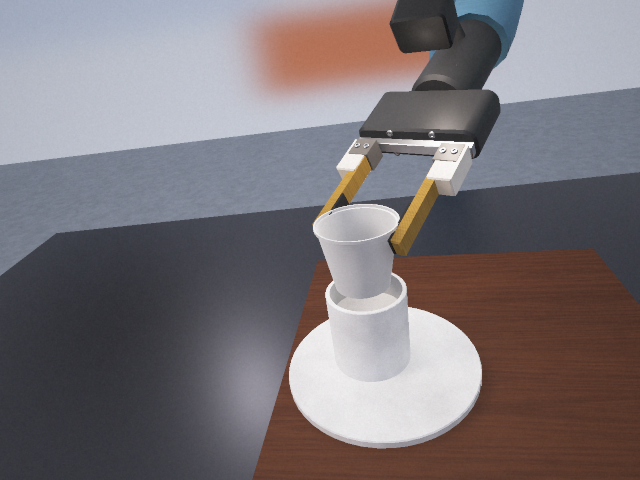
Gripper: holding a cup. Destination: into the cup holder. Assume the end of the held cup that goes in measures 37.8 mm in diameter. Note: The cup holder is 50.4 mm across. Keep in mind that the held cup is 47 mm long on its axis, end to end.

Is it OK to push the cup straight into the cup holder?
Yes. It's lined up and straight, so guide it straight in.
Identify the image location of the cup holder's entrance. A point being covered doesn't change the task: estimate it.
[365, 289]
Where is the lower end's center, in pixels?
[362, 282]
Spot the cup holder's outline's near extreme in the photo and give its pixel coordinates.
[368, 311]
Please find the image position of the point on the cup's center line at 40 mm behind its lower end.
[356, 230]
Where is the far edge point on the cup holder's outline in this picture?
[363, 270]
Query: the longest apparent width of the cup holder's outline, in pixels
73 px
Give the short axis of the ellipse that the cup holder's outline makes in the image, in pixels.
41 px
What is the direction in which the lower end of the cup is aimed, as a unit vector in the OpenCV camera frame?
[0.14, 0.89, 0.44]
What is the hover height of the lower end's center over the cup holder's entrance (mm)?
5.5 mm
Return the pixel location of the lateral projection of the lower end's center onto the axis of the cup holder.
[364, 282]
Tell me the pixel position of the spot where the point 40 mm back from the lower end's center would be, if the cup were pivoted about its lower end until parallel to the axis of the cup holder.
[357, 230]
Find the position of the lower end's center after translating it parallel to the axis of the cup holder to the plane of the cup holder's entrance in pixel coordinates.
[363, 289]
